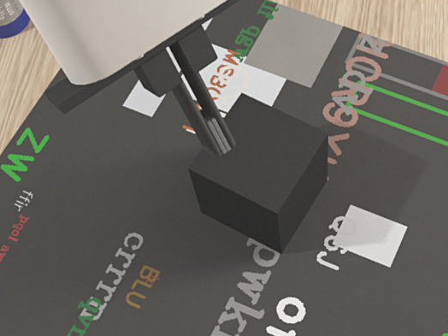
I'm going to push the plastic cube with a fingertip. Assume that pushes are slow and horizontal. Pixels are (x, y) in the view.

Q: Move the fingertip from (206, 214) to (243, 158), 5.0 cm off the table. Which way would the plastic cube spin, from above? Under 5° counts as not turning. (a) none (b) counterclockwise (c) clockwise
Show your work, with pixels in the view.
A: In the view, it goes mostly up.
The center of mass is at (262, 174). Projected to the push's height, it's at (260, 161).
The push's line passes left of the center of mass.
Pushing up, left of the center of mass, turns it clockwise.
Answer: c
